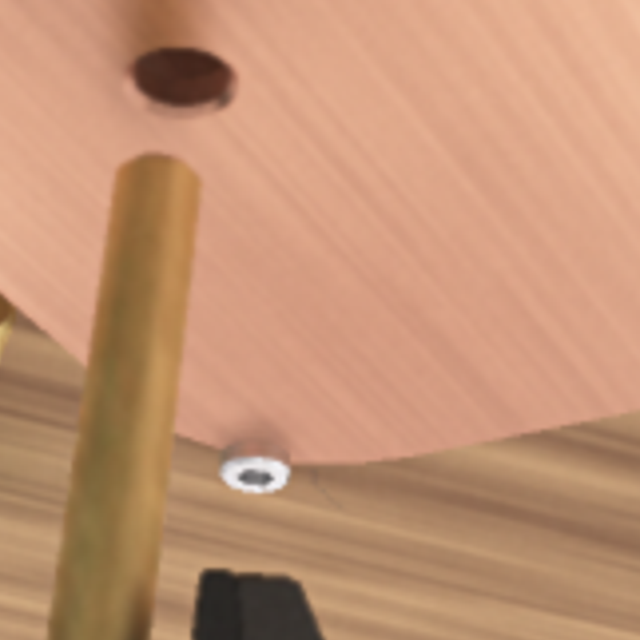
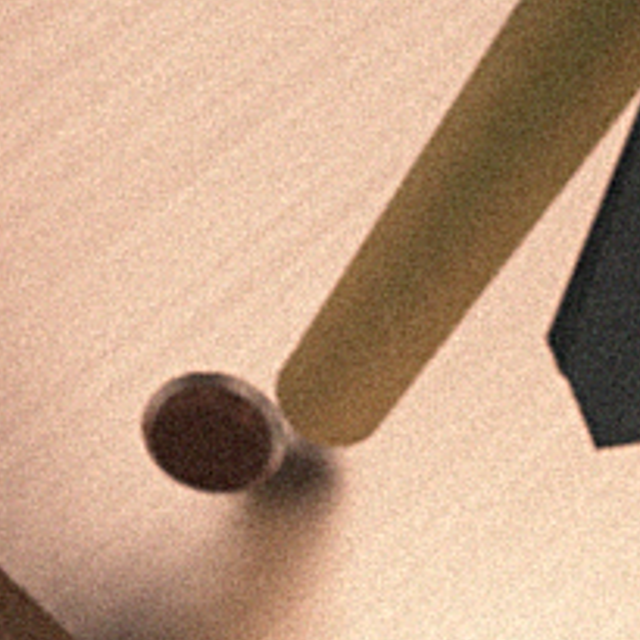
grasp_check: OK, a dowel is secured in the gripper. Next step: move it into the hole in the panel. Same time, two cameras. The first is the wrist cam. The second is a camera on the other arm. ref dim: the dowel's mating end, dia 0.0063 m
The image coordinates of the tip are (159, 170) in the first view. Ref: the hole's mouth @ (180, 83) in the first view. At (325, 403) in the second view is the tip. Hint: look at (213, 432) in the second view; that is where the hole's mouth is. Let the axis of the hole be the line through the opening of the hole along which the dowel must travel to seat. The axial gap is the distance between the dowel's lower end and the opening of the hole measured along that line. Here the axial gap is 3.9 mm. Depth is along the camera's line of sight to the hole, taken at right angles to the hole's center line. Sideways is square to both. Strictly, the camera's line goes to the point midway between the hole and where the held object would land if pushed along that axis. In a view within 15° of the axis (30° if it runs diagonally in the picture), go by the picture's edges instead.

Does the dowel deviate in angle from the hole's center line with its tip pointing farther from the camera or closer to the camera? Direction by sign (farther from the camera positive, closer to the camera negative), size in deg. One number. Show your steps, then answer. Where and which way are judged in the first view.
If it were straight, the dowel would be seen about 55° from end-on
It's seen about 59° from end-on
Its back end leans 59 - 55 = 4° farther from the camera, so its tip points closer to the camera
=> -4
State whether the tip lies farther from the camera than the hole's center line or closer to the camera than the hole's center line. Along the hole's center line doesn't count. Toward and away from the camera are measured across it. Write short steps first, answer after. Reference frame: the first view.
The first view: tip at (159, 170), hole at (180, 83)
The second view: tip at (325, 403), hole at (213, 432)
Let g be the gap along the axis, d the offset away from the first view's camera, and s the offset to the right in the first view
s ≈ -1.3 mm
In the first view it looks 6.4 mm out along the axis: 0.79 g + 0.62 d = 6.4
In the second view it looks 5.3 mm across the axis (right is positive): 0.84 d - 0.54 s = 5.3
Solving: g = 3.8 mm, d = 5.5 mm
=> Farther
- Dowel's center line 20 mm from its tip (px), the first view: (125, 431)
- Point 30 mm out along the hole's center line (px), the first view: (168, 476)
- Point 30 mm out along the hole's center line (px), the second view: (337, 102)
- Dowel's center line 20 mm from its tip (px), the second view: (460, 213)
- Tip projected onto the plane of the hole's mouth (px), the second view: (309, 438)
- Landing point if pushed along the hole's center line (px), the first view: (161, 127)
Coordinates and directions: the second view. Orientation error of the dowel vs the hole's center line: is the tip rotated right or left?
Left
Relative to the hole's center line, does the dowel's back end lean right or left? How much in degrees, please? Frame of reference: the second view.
6° right
